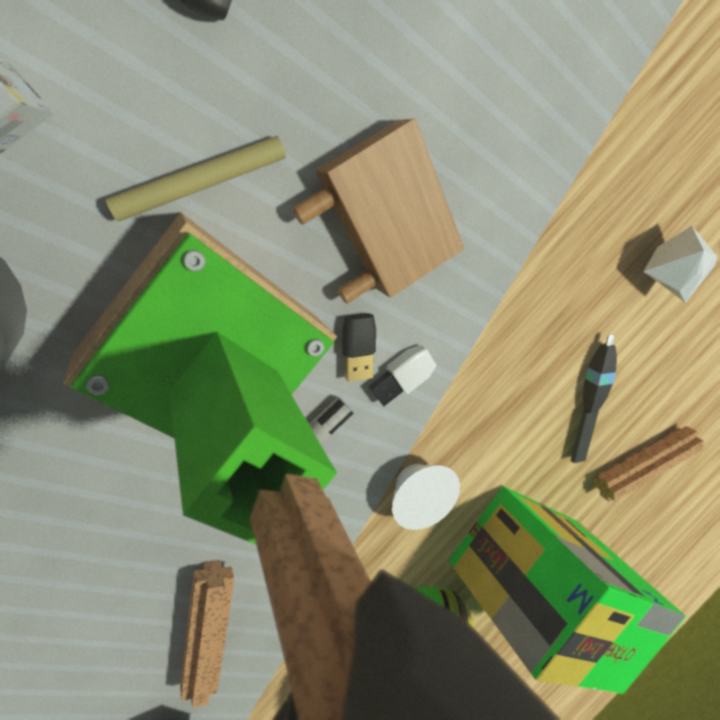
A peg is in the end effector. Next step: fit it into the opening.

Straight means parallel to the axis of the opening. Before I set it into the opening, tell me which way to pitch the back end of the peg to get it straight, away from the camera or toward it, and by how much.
Away from the camera by 3.3°
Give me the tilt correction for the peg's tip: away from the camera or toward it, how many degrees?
Toward the camera, 3.3°
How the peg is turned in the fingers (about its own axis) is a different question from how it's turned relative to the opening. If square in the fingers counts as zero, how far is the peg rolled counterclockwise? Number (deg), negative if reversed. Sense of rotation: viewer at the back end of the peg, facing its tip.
14.5
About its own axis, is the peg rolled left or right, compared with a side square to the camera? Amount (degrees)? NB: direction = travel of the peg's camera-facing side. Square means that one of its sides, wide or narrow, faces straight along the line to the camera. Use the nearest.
34.6 degrees right
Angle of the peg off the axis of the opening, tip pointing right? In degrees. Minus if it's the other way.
1.1
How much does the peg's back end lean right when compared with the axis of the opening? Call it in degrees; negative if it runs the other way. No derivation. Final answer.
-1.1
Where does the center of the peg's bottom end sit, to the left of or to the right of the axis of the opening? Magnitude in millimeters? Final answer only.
4.4 mm right
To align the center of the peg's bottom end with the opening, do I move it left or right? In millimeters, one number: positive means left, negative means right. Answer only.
4.4
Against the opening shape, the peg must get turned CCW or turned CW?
CW
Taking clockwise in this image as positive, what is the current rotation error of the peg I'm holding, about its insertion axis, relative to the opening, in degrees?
-20.9°
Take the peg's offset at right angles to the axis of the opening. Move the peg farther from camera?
No
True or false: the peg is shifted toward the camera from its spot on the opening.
False
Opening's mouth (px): (264, 493)
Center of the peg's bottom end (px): (289, 506)
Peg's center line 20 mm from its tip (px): (311, 565)
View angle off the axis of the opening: 38.8 degrees
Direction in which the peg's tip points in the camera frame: [-0.34, -0.33, 0.88]
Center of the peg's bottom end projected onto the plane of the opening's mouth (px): (286, 498)
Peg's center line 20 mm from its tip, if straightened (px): (315, 569)
